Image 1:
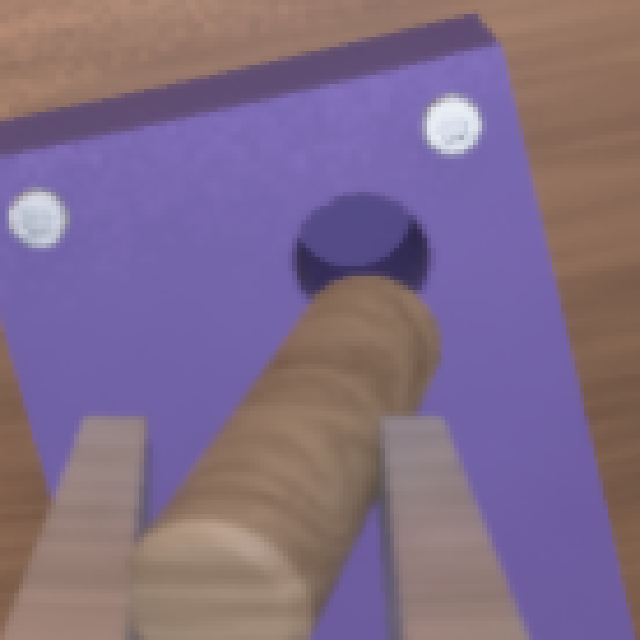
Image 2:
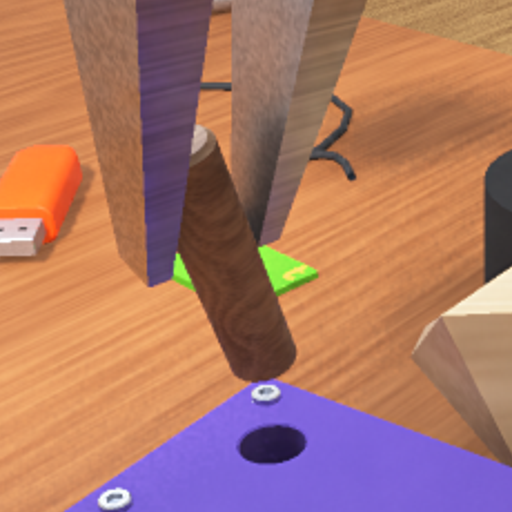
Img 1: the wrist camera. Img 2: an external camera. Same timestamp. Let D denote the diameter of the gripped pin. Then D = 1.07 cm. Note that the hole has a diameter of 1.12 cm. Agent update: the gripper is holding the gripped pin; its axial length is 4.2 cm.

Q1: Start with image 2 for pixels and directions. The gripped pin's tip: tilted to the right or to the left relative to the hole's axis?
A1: right
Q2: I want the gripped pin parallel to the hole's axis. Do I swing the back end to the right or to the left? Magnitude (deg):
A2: right, 10.6°
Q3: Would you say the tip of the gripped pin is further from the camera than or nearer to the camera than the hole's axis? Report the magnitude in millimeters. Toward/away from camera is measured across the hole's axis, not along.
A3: nearer, 1.2 mm
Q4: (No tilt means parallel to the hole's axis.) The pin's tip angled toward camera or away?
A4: away
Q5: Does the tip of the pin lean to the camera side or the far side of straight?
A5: It leans to the far side, by 11.2°.
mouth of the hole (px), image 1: (362, 261)
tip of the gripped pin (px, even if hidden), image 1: (372, 338)
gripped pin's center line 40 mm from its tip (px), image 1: (220, 596)
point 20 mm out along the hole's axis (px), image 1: (376, 333)
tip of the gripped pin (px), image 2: (265, 361)
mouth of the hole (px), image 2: (272, 443)
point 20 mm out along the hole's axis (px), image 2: (258, 342)
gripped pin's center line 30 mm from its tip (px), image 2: (203, 214)
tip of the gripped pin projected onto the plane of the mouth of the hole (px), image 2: (277, 446)
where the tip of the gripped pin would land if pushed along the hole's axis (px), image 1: (361, 276)
